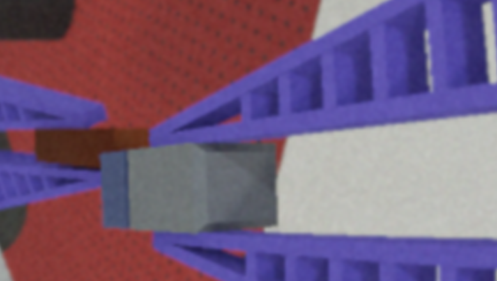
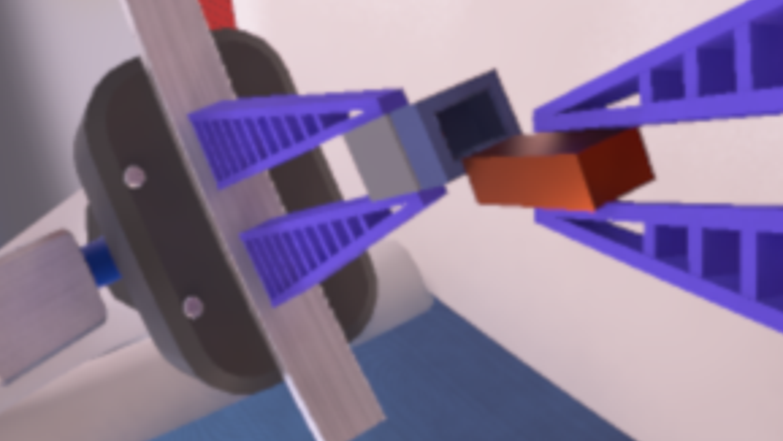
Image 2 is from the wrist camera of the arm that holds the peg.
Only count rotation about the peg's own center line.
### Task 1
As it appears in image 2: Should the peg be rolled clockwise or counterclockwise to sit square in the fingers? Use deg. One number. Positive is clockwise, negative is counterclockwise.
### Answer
20
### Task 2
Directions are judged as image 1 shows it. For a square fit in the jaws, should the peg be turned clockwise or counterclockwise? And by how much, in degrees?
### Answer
counterclockwise, 20 degrees
